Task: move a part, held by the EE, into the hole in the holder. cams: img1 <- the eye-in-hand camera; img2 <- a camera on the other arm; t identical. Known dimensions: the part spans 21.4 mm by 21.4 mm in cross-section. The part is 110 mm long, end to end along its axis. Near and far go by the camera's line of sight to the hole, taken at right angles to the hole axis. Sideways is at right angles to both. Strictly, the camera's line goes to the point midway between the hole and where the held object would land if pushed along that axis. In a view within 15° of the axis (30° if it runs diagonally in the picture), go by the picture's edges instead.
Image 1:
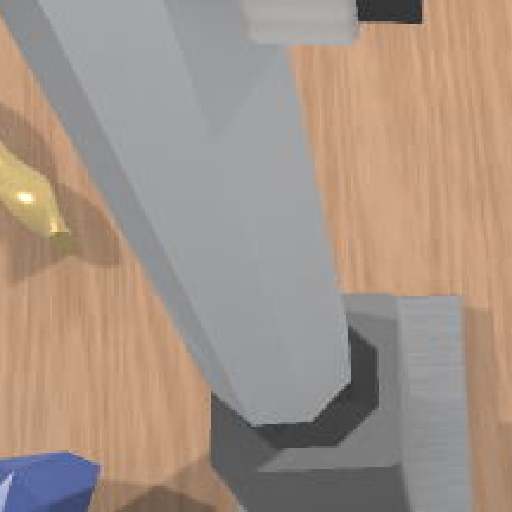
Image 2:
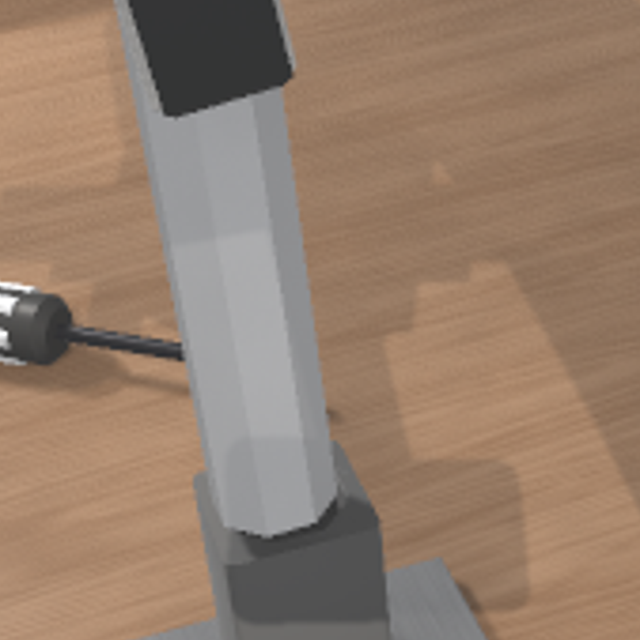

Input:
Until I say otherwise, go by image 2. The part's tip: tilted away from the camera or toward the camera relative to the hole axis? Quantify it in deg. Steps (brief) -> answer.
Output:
Tip at (274, 496)
50 mm back along its center line: (234, 258)
If it were straight, that would be at (240, 259)
The difference has a component of 1.8 px away from the camera
At about 2.95 px/mm, that's 1.8 / 2.95 = 0.6 mm
Its top leans asin(0.6 / 50) = 1° that way, so its tip points toward the camera
So: Toward, 1°
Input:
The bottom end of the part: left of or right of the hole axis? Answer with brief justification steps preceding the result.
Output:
Tip at (274, 496), hole at (283, 499)
Gap along the axis ≈ 4.0 mm
Pushed straight in, it lands at (276, 513)
Its miss has a component of 8.8 px left
Scale that way ≈ 5.43 px/mm
Offset = 8.8 / 5.43 = 1.6 mm
So: Left
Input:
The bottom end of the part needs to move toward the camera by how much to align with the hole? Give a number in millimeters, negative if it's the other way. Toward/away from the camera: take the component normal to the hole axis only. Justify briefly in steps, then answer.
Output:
Image 2: tip at (274, 496), hole at (283, 499)
Image 1: tip at (279, 358), hole at (305, 380)
Let g be the gap along the axis, d the offset away from image 2's camera, and s the offset to the right in image 2
s ≈ -1.6 mm
In image 2 it looks 0.8 mm out along the axis: 0.79 g + 0.62 d = 0.8
In image 1 it looks -2.5 mm across the axis (right is positive): 0.87 d - 0.49 s = -2.5
Solving: g = 4.0 mm, d = -3.8 mm
So: -3.8
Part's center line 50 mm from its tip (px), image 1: (214, 182)
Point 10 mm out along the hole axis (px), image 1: (296, 356)
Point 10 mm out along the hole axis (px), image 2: (277, 456)
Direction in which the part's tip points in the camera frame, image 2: [0.09, 0.83, 0.55]
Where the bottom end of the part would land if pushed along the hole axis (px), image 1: (283, 367)
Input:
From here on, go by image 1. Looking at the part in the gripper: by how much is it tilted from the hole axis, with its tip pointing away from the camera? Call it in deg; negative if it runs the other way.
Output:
-1
